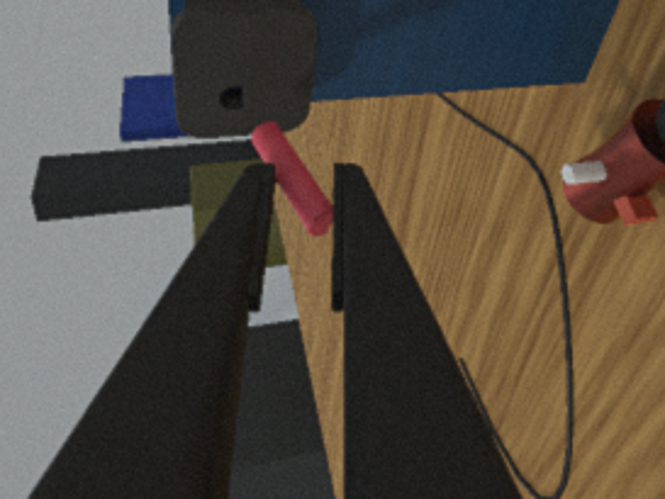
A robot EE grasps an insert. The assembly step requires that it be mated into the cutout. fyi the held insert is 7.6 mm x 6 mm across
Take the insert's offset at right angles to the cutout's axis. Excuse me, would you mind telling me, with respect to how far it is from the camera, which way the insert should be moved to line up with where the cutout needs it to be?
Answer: Nearer the camera
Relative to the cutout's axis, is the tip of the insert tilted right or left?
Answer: Left
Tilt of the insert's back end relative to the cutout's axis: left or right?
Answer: Right
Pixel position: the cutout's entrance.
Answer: (234, 98)
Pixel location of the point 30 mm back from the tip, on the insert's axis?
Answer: (320, 218)
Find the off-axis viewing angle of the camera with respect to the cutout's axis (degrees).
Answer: 40°
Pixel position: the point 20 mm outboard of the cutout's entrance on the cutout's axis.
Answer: (243, 152)
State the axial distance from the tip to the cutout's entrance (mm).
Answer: 10.2 mm
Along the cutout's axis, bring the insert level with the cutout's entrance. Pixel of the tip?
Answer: (259, 106)
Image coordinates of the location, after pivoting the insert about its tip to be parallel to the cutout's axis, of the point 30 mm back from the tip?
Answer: (284, 228)
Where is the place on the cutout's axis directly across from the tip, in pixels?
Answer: (239, 124)
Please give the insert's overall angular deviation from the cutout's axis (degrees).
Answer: 16°
